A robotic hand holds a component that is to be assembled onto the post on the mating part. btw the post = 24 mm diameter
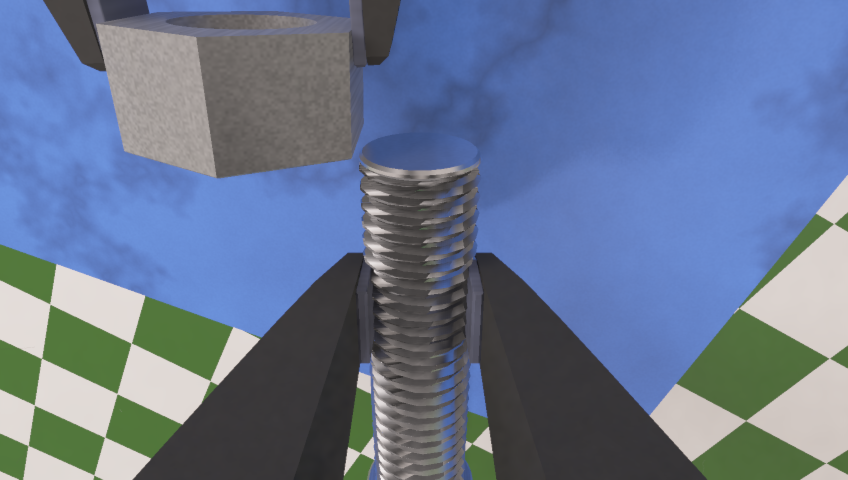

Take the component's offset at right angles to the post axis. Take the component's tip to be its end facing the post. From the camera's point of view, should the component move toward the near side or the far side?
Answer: Toward the near side.

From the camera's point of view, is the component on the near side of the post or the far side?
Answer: The far side.

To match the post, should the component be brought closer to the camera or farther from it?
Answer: Closer

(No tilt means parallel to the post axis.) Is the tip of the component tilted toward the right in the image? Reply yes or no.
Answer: no

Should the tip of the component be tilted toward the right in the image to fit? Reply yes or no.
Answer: yes

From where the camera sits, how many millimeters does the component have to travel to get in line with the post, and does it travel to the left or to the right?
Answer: 30.3 mm, to the right
